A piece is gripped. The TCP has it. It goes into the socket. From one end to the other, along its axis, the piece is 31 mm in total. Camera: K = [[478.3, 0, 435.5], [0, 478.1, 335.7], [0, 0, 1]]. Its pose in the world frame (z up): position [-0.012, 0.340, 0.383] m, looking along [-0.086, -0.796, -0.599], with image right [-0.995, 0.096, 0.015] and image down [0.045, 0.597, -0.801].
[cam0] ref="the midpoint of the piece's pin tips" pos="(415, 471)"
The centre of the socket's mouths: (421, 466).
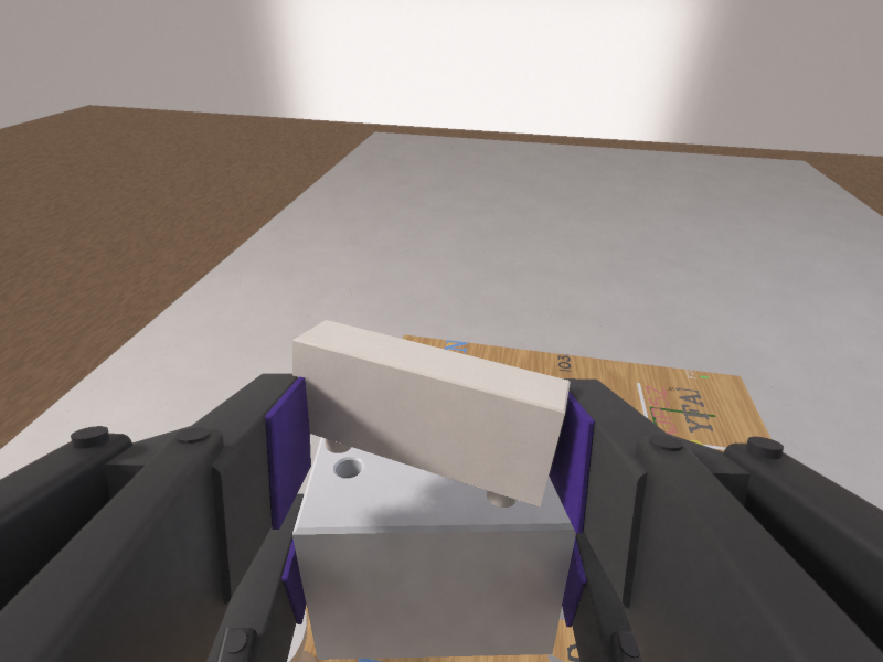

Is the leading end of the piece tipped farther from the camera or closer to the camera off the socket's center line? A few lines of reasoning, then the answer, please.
If it were straight, the piece would be seen about 47° from end-on
It's seen about 51° from end-on
Its back end leans 51 - 47 = 4° farther from the camera, so its leading end points closer to the camera
Answer: Closer

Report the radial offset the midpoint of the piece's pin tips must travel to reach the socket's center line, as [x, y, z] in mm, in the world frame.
[-2.4, -18.4, -3.0]

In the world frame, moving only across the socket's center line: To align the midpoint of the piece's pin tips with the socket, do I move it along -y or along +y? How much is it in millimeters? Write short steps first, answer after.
Move right ≈ 1.4 mm, along [-1.00, 0.05, 0.01]
Move farther from the camera ≈ 18.8 mm, along [-0.05, -0.99, -0.16]
y: 1.4 × 0.05 + 18.8 × -0.99 = -18.5 mm
Answer: -y, 18.5 mm

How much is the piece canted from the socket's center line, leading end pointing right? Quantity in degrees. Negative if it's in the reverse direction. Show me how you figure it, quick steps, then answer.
Leading end at (415, 471)
30 mm back along its center line: (429, 362)
If it were straight, that would be at (413, 366)
The difference has a component of 16.6 px right
At about 4.61 px/mm, that's 16.6 / 4.61 = 3.6 mm
Its back end leans asin(3.6 / 30) = 7° that way, so its leading end points left
Answer: -7

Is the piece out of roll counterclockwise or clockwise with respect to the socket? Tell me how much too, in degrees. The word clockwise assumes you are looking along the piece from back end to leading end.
Clockwise, 20°

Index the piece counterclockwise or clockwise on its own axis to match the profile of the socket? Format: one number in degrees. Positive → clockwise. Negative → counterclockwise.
-20

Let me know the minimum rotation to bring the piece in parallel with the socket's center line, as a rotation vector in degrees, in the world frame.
[-3, 7, 1]

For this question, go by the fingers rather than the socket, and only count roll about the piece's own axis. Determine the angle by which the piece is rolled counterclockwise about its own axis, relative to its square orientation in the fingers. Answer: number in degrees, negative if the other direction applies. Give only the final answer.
-19

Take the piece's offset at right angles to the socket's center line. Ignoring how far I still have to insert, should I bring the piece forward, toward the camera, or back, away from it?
I should bring it back.

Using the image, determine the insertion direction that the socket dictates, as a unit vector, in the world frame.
[0.00, 0.16, -0.99]

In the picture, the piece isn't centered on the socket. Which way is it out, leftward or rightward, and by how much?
Leftward, 1.4 mm

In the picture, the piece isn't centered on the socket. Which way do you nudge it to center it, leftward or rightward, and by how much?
Rightward, 1.4 mm
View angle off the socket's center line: 47°
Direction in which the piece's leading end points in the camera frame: [-0.12, 0.91, 0.40]
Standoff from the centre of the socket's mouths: 15.7 mm
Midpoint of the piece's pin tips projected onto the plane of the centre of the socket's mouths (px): (417, 517)
